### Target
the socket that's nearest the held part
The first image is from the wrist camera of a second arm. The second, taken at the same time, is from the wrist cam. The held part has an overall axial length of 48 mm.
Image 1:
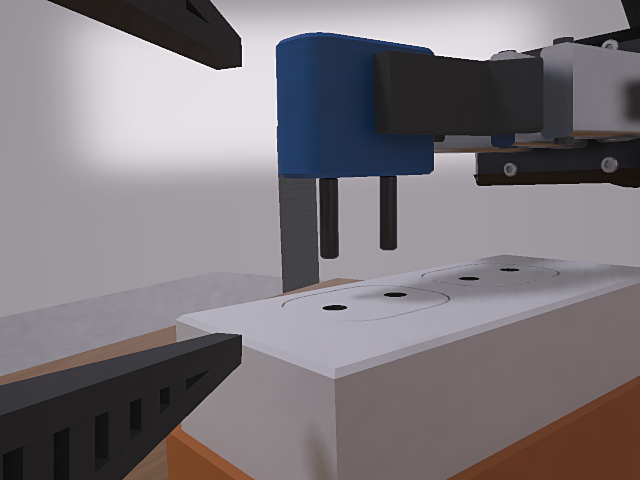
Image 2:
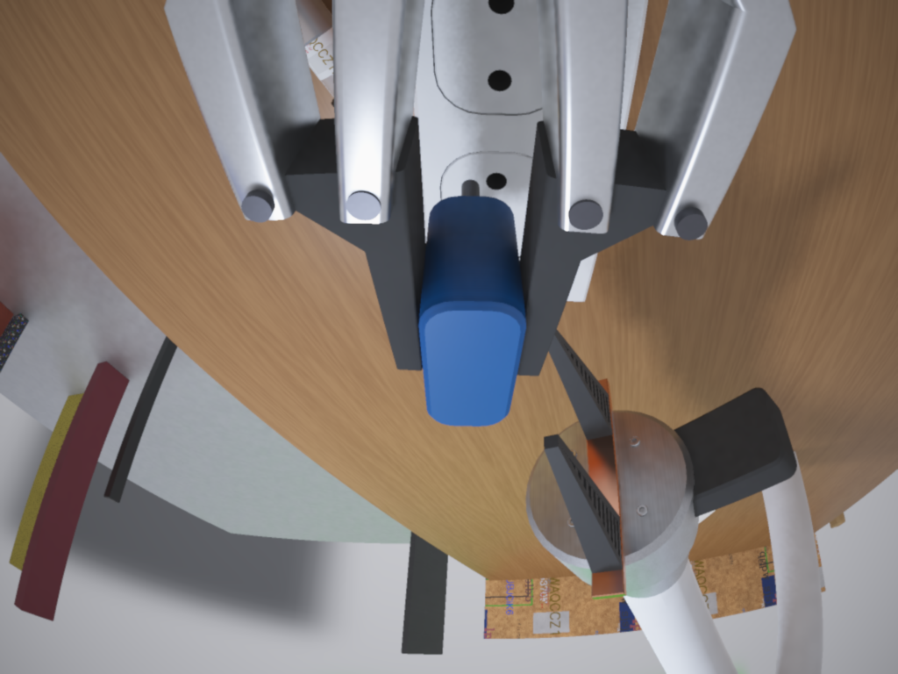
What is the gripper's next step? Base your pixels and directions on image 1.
Move the held part 1 mm right and 8 mm closer to the camera. Then guide it straight in.
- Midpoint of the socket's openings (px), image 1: (366, 300)
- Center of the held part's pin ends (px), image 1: (360, 253)
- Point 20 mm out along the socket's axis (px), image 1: (364, 213)
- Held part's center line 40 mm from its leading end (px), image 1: (358, 83)
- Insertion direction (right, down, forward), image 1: [0.03, 0.99, 0.10]
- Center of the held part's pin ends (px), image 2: (469, 216)
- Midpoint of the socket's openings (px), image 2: (495, 210)
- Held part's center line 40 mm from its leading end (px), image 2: (470, 342)
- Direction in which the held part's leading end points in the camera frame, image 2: [0.03, -0.79, 0.62]
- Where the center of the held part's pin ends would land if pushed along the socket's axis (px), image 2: (470, 195)
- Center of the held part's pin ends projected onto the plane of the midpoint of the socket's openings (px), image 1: (361, 293)
